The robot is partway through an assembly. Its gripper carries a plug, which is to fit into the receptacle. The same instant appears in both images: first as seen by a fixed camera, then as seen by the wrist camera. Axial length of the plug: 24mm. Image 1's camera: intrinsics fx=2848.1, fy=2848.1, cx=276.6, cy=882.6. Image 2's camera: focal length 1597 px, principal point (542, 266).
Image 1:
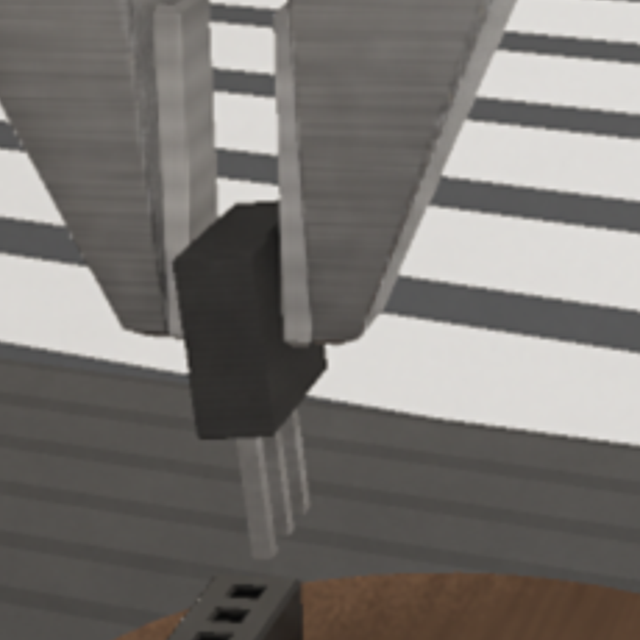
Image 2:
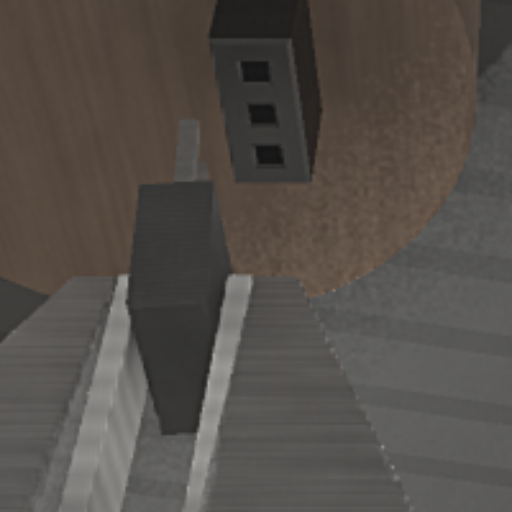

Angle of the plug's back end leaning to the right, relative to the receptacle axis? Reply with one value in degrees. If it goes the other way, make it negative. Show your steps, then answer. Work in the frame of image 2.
Tip at (198, 168)
20 mm back along its center line: (185, 333)
If it were straight, that would be at (161, 333)
The difference has a component of 23.5 px to the right
At about 12.53 px/mm, that's 23.5 / 12.53 = 1.9 mm
Its back end leans asin(1.9 / 20) = 5° that way, so its tip points to the left
Final answer: 5
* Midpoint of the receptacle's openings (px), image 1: (228, 615)
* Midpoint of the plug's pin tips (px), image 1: (282, 532)
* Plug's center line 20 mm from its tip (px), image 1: (248, 281)
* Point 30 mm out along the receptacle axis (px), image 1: (211, 244)
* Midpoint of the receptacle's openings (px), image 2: (261, 116)
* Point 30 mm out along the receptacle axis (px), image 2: (215, 358)
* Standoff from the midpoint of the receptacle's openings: 7.4 mm
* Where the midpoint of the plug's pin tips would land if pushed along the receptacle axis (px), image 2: (210, 115)
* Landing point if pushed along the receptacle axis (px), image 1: (285, 619)

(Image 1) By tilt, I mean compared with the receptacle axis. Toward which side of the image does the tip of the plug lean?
Right
